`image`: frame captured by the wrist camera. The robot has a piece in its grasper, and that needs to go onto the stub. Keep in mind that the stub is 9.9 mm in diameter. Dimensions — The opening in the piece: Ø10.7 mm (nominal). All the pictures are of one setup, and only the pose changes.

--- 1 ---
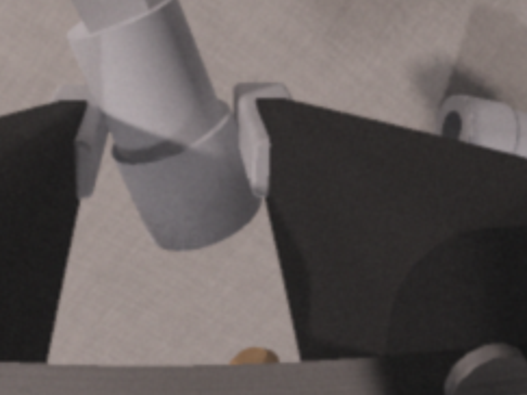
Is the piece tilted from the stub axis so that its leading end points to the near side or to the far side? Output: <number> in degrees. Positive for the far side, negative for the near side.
+4
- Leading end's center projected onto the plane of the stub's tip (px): (244, 354)
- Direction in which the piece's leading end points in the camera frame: [0.37, 0.86, 0.35]

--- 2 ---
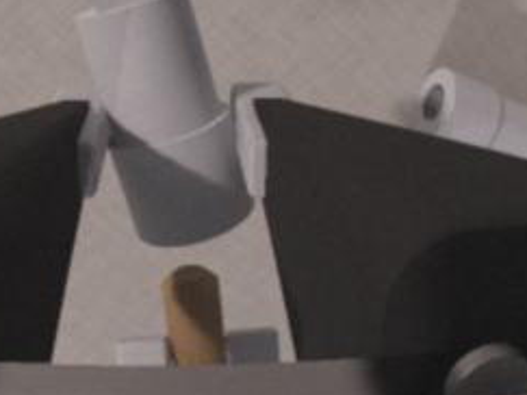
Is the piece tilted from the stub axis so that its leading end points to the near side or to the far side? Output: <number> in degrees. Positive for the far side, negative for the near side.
-1
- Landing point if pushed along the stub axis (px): (202, 267)
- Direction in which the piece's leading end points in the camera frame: [0.29, 0.92, 0.26]

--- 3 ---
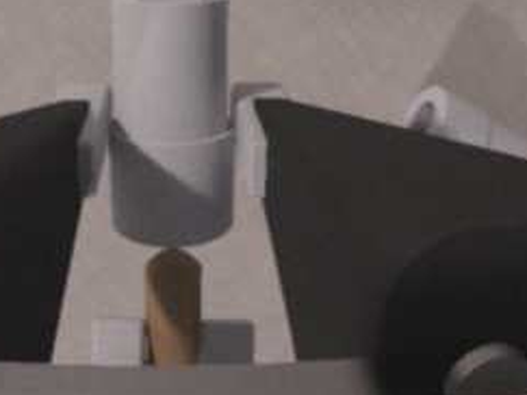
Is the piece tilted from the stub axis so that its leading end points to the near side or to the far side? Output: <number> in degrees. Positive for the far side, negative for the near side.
0
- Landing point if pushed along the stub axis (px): (173, 256)
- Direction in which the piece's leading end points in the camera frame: [0.02, 0.95, 0.30]

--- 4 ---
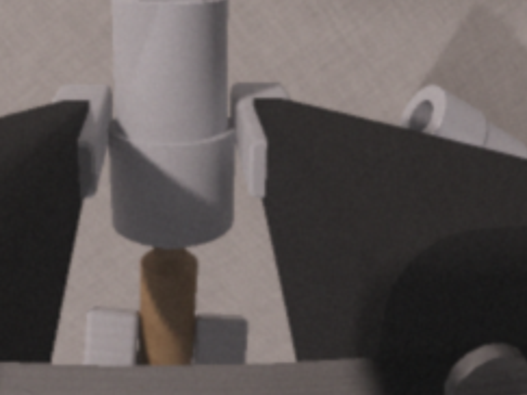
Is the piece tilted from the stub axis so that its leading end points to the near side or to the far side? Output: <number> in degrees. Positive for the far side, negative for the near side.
-2
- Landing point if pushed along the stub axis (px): (171, 251)
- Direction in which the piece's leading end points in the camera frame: [0.02, 0.95, 0.30]

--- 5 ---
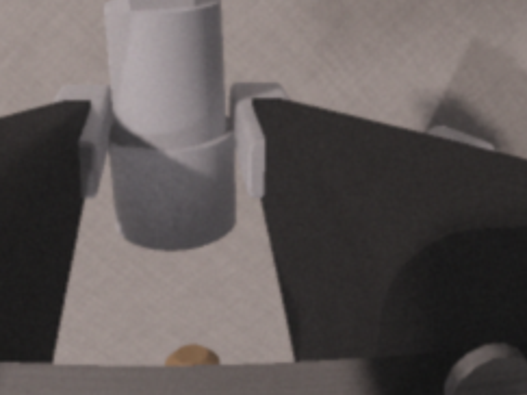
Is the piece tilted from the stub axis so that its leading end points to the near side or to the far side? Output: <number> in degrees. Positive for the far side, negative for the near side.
+3
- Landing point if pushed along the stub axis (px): (190, 341)
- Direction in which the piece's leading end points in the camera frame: [0.07, 0.94, 0.35]

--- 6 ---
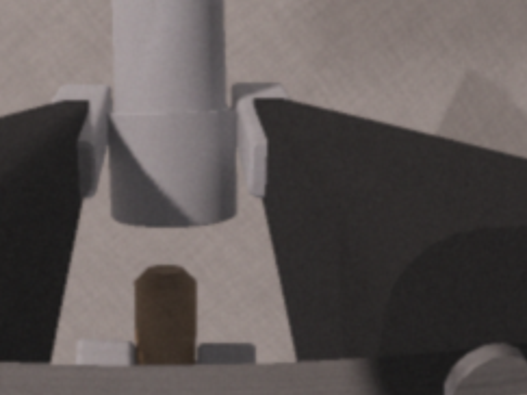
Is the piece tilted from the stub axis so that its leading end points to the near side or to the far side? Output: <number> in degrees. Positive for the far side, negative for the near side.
0
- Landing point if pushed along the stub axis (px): (174, 264)
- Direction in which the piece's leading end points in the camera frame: [0.03, 1.00, 0.06]

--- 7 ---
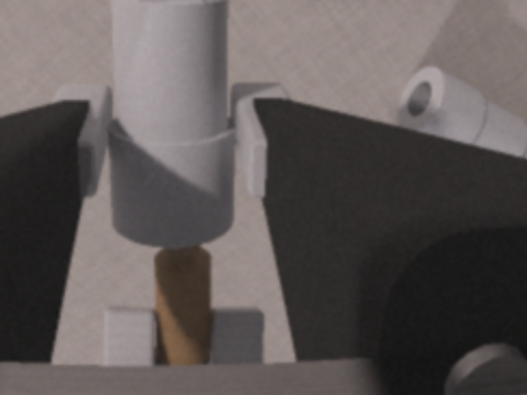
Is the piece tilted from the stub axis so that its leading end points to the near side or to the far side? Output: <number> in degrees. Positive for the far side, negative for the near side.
-3
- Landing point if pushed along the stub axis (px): (173, 251)
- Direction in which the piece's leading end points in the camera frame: [0.02, 0.95, 0.30]

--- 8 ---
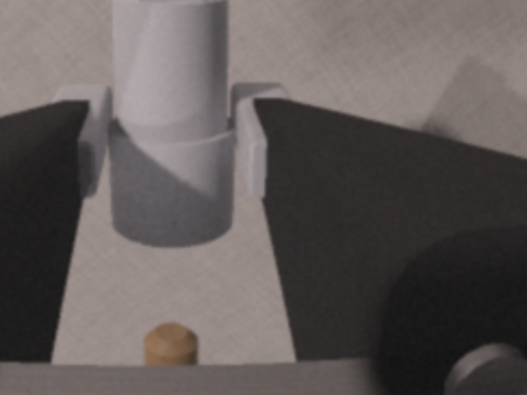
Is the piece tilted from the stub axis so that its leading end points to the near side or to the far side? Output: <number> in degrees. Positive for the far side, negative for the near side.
0
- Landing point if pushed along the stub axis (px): (173, 331)
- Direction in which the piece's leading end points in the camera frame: [0.02, 0.95, 0.30]
